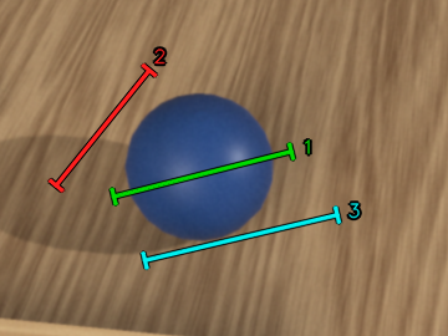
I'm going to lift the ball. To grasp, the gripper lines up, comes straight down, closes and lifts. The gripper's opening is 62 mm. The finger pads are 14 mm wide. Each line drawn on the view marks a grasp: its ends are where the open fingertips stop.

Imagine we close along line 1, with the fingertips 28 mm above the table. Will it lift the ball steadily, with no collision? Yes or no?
Yes
